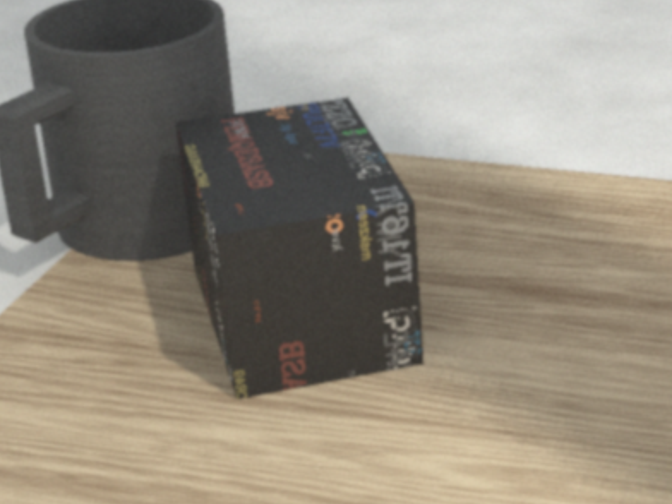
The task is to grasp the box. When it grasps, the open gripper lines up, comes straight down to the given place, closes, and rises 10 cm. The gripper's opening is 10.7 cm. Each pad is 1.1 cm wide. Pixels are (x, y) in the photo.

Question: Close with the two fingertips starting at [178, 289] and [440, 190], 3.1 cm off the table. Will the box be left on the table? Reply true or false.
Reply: false
